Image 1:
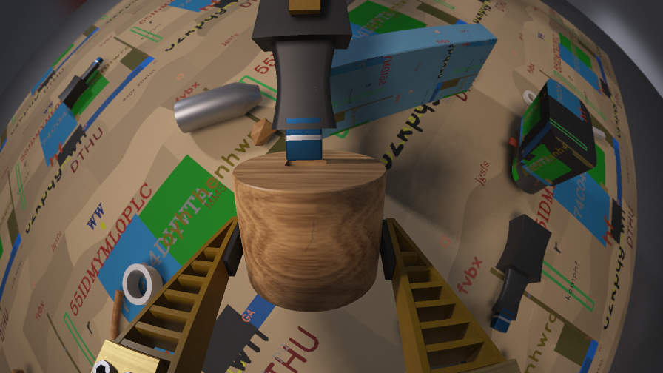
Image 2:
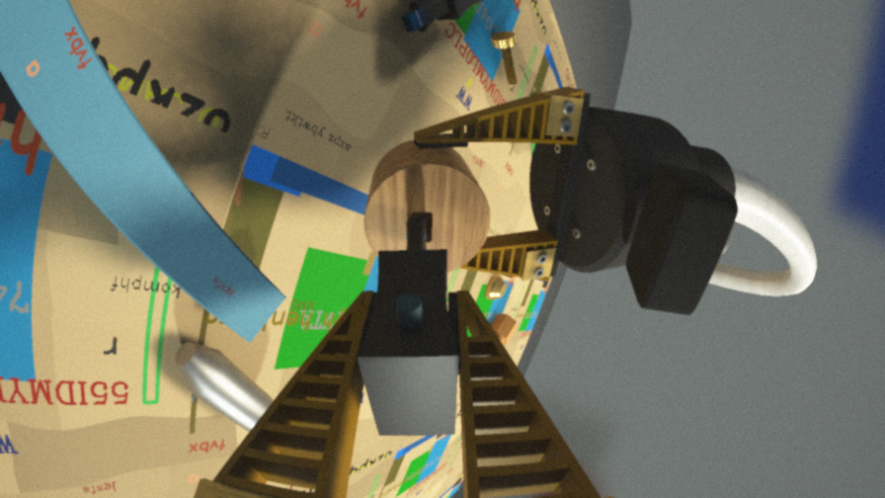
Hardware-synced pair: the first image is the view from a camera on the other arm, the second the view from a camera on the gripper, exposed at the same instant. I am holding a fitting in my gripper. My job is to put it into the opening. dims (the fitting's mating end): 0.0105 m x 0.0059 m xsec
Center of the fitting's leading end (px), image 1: [304, 158]
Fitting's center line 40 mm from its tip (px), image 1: [303, 27]
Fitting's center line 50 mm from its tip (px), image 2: [413, 335]
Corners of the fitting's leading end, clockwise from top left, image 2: [408, 217], [425, 217], [425, 242], [409, 243]
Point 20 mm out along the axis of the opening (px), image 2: [425, 258]

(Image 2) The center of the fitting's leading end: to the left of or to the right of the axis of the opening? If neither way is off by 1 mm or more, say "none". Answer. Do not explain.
Left

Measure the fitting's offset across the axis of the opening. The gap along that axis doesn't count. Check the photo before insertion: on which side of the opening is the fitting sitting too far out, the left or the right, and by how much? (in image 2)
The left, 1.6 mm
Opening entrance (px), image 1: [306, 162]
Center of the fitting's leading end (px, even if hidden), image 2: [417, 230]

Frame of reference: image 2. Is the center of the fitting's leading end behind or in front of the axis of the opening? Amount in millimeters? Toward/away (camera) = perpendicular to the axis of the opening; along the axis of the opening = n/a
Behind, 0.4 mm
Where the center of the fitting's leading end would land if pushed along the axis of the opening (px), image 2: [417, 229]
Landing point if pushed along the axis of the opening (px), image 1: [304, 161]
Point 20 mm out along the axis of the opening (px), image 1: [305, 94]

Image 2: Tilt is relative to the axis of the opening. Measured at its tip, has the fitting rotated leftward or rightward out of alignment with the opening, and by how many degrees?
Rightward, 4°

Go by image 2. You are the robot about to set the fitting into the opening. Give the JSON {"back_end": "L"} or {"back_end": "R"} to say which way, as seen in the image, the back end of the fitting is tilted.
{"back_end": "L"}
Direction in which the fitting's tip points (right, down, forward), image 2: [-0.05, -0.53, 0.85]
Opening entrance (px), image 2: [421, 227]

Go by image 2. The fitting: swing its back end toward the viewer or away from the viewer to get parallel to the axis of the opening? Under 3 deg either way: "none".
none
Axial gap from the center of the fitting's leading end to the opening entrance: 0.9 mm
